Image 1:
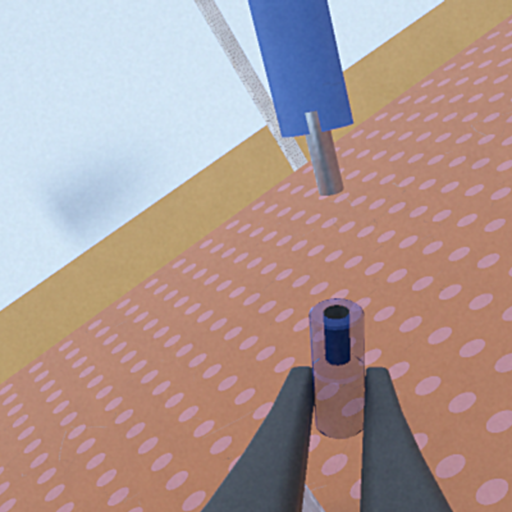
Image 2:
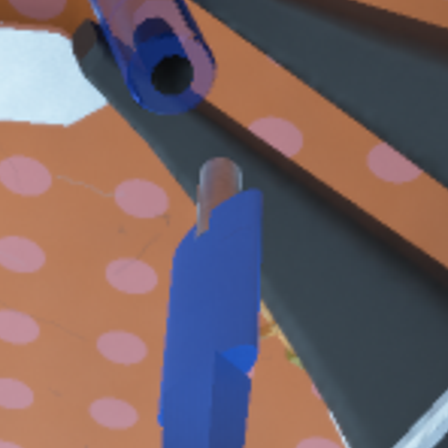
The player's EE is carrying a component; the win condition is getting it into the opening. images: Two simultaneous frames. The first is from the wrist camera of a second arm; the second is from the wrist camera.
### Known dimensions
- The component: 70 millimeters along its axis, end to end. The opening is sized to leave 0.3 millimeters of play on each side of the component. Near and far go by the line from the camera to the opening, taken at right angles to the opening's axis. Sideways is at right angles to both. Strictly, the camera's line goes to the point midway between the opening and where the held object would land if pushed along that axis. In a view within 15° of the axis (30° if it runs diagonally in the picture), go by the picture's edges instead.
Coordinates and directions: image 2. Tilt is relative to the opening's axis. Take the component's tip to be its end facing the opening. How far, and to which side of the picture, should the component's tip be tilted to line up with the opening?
14.4° to the left

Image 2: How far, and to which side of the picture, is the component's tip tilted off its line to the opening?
14.4° to the right
